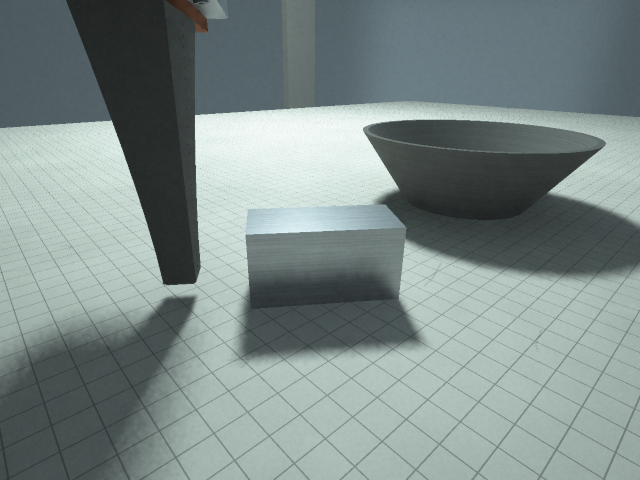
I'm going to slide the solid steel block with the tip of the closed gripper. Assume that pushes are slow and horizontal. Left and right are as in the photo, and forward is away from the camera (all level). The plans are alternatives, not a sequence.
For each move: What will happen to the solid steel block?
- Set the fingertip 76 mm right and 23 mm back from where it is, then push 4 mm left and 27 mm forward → It slides, and turns counterclockwise by about 25° (seen from above).
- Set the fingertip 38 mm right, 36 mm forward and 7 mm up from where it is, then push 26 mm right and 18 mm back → It slides, and turns clockwise by about 20° (seen from above).
